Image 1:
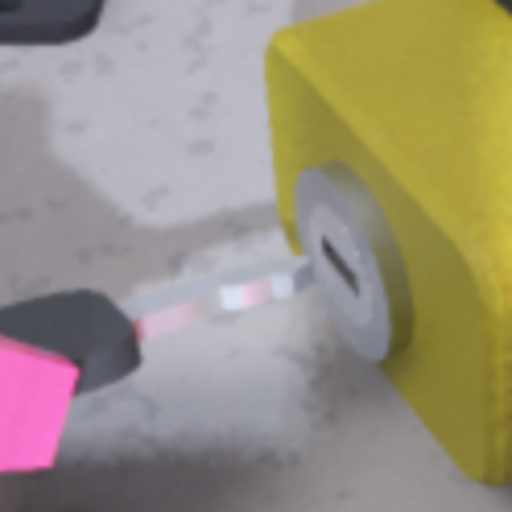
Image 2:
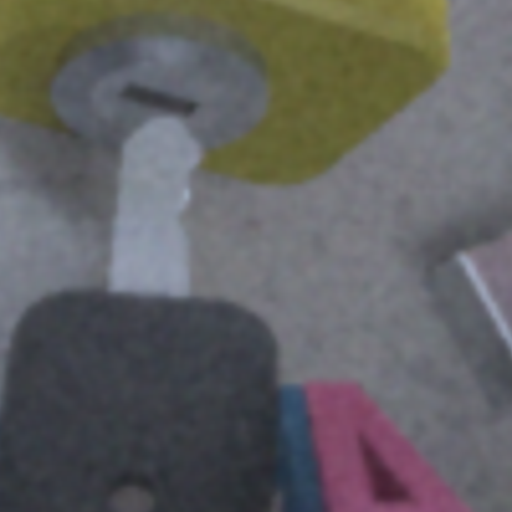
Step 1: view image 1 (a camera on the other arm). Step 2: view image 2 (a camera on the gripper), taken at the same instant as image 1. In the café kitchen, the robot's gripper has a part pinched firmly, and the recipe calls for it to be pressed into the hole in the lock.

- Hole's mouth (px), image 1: (340, 265)
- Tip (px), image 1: (309, 268)
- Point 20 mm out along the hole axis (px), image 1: (154, 336)
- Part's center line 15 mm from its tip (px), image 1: (164, 311)
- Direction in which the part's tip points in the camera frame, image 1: [0.87, -0.25, 0.43]
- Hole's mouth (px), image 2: (159, 100)
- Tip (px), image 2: (165, 125)
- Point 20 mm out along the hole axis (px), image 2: (154, 288)
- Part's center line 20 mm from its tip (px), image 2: (148, 311)
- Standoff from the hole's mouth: 0.003 m
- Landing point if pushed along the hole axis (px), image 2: (166, 94)
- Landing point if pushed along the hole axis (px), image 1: (340, 256)
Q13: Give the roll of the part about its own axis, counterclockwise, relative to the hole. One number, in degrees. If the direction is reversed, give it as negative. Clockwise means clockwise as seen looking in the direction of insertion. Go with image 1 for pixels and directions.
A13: 26
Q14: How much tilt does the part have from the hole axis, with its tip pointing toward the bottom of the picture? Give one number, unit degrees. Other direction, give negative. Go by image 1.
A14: 4
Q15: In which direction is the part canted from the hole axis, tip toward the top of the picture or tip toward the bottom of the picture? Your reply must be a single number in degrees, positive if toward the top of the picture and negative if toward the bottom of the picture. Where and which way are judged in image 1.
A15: -4
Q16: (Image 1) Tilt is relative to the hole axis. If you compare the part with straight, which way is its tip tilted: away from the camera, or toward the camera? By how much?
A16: Toward the camera, 2 degrees
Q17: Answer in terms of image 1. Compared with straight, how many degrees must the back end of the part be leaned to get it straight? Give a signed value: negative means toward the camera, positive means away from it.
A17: -2°
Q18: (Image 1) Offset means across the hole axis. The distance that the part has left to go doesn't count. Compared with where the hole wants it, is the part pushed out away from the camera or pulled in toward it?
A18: Pulled in
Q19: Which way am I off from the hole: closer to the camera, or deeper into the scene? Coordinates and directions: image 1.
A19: Closer to the camera.
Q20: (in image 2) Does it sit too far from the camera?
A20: No.
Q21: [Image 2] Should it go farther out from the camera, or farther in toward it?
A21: Farther out from the camera, 1 mm.
